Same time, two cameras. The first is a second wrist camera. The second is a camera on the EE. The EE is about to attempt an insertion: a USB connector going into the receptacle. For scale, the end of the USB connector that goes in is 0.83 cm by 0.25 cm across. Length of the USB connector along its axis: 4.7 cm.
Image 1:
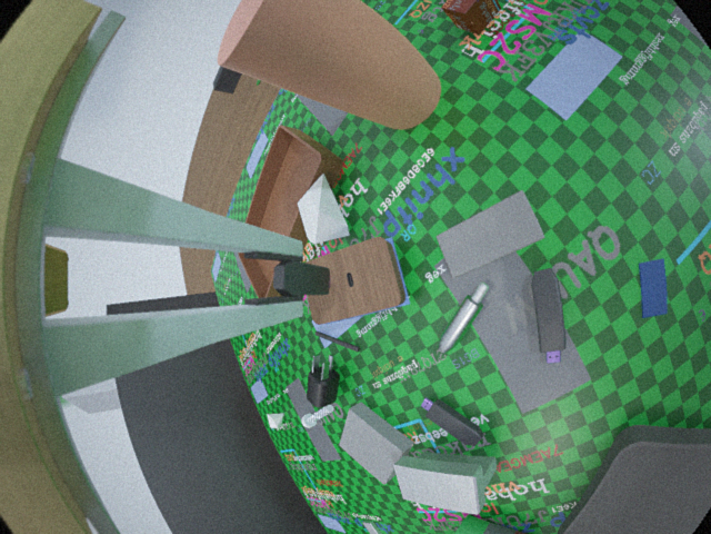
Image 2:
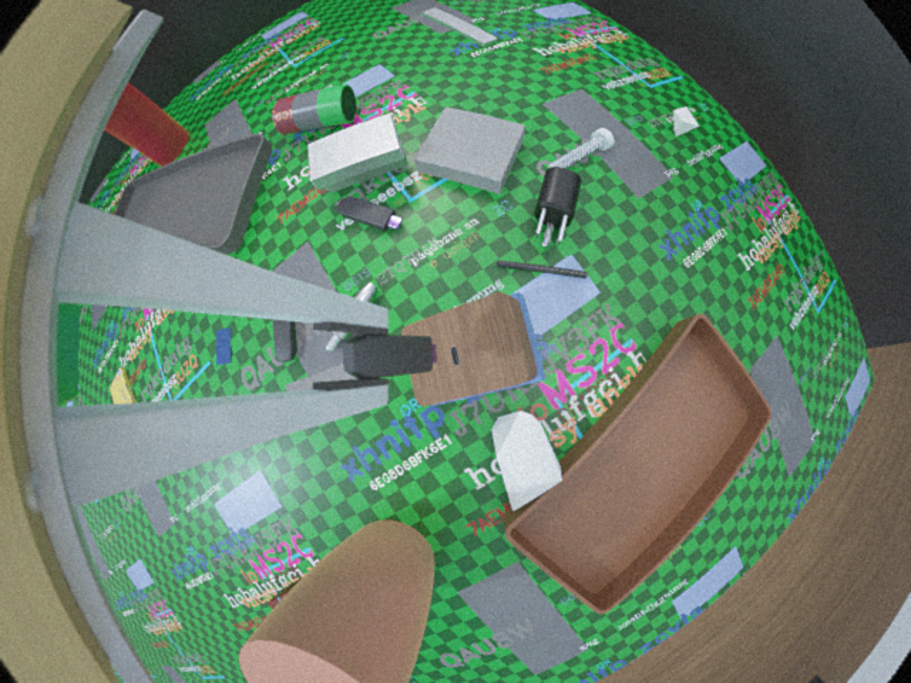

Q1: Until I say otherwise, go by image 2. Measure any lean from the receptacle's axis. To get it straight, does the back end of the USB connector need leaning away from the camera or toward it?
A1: Toward the camera
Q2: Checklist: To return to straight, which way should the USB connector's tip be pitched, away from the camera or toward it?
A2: The tip should be pitched 3° away from the camera.
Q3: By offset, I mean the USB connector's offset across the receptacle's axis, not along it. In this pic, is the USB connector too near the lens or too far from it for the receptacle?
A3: Too near
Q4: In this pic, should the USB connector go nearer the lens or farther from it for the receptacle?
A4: Farther
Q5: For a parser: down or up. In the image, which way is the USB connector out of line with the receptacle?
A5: up
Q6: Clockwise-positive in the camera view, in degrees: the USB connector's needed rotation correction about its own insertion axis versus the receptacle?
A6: -15°
